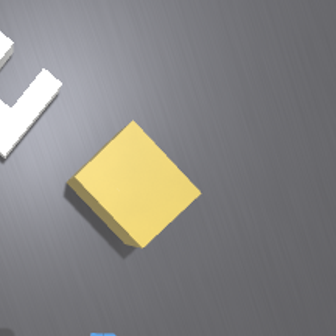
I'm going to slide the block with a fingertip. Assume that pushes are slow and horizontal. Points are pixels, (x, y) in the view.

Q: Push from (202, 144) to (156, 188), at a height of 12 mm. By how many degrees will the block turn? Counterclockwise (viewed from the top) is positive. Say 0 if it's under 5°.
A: -26
